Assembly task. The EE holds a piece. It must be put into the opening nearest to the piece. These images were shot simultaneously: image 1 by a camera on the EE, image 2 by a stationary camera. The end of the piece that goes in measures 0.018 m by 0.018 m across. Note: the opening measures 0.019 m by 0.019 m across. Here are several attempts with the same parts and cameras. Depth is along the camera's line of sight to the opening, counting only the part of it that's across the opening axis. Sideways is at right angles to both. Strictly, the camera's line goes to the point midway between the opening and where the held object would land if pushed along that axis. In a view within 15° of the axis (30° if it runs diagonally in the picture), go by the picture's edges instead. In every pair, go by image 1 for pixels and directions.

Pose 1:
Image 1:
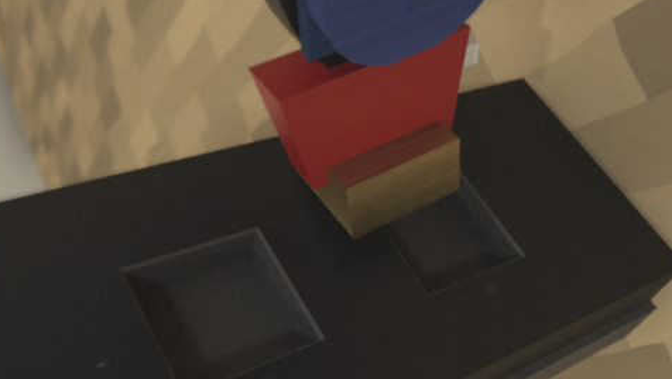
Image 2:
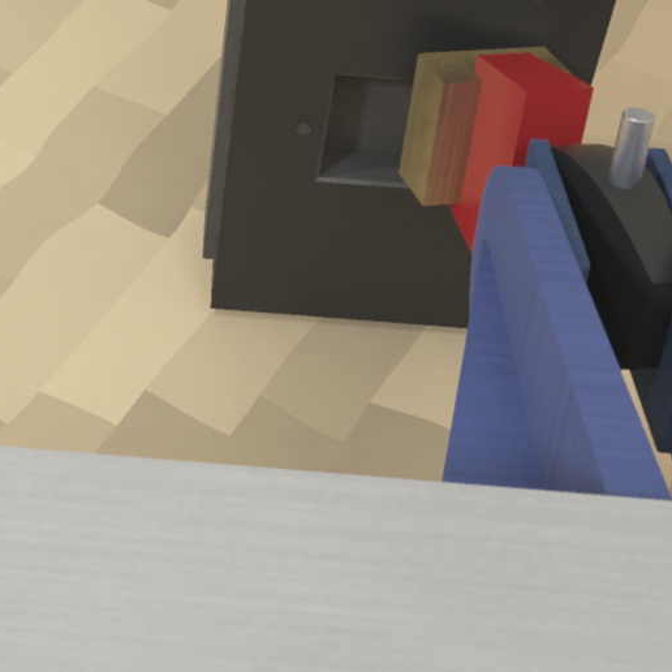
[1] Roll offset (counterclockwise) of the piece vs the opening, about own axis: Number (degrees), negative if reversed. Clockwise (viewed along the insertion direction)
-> -2

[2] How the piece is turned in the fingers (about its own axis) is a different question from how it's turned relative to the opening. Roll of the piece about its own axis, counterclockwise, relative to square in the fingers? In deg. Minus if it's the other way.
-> 0

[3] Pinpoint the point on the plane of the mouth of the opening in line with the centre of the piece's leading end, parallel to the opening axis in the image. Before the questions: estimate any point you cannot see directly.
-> (368, 201)

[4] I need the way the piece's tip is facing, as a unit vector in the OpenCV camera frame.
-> [0.06, 0.69, 0.72]

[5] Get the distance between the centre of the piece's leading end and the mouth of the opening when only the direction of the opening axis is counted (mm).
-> 4.5 mm

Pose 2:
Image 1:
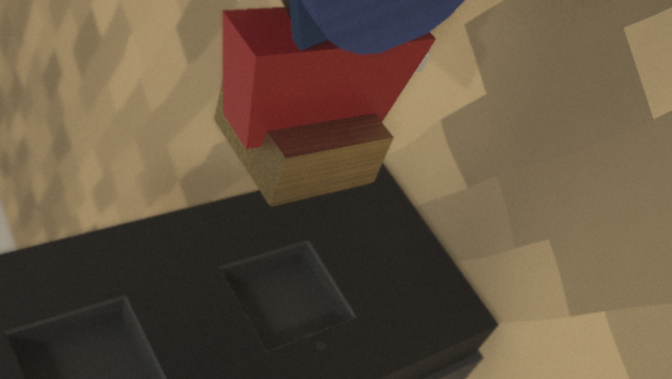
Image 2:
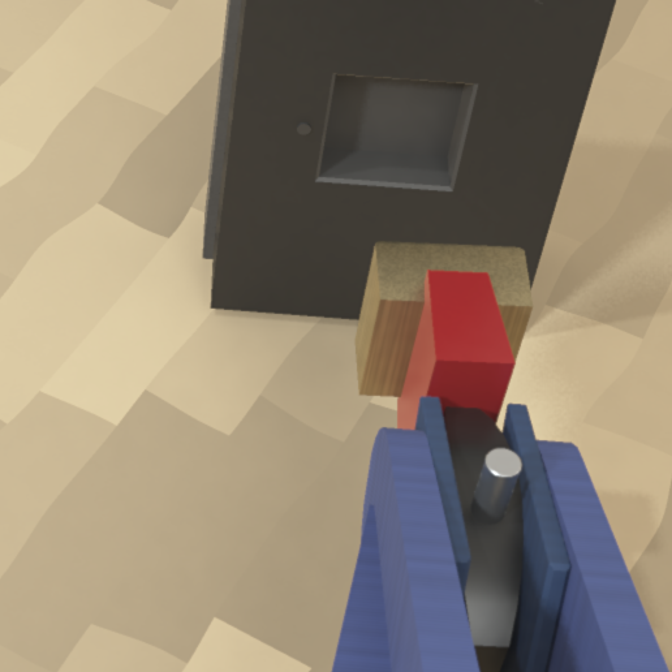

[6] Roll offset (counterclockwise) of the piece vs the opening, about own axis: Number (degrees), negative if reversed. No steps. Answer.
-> 0

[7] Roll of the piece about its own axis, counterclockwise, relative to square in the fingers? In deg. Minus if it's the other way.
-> 0

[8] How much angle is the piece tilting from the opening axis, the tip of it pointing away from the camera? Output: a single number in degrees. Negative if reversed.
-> -3

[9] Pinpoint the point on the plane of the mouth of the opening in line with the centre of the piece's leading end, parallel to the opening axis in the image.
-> (249, 291)

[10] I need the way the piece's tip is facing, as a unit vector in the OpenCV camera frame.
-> [-0.34, 0.63, 0.70]

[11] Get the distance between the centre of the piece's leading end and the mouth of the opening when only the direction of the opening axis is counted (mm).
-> 38.1 mm
